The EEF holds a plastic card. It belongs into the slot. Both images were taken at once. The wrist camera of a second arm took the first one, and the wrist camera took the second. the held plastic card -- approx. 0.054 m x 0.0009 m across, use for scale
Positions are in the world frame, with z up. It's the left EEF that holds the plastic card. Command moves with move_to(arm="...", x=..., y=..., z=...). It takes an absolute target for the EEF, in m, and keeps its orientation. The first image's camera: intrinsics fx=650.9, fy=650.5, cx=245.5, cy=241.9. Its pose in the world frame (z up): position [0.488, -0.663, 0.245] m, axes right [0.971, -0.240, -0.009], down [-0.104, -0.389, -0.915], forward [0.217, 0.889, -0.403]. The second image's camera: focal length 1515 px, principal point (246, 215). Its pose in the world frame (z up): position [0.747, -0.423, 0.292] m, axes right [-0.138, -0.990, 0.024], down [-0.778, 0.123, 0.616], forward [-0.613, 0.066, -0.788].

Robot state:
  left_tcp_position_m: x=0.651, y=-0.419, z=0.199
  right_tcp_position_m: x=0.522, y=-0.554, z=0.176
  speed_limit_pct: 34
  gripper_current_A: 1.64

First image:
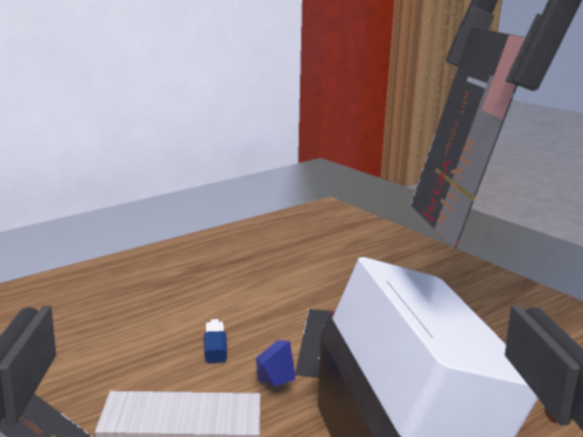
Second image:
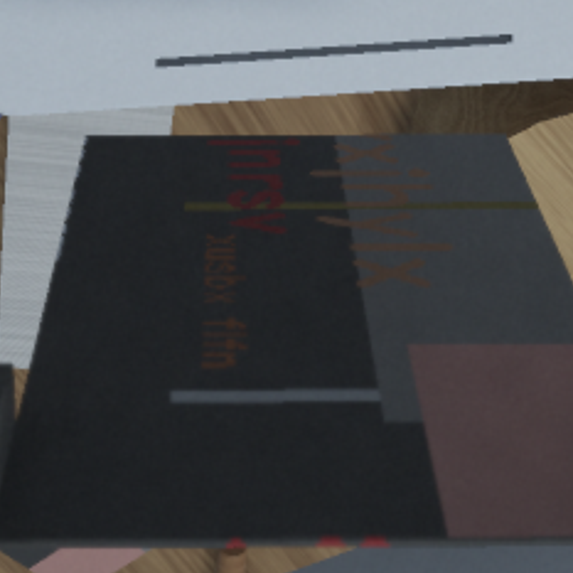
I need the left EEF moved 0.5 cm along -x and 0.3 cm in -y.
move_to(arm="left", x=0.646, y=-0.422, z=0.199)
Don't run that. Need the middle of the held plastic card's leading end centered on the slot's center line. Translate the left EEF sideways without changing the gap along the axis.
move_to(arm="left", x=0.653, y=-0.426, z=0.198)
